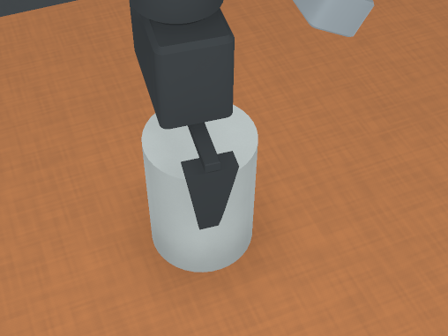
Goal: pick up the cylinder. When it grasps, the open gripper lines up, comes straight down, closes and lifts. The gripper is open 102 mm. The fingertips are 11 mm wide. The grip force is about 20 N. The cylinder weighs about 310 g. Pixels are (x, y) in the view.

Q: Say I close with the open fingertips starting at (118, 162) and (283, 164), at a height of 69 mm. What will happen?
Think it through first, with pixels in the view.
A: Way in: clear.
The fingers overlap it by 22 mm from their tips.
Width at the pads: 68 mm
Once gripped, the pads press on it head-on.
Weight: about 310 g
Center of mass: (201, 186), 2 mm horizontally from the middle of where it's gripped
The pads can hold that.
Answer: It's held firmly, and lifts cleanly.
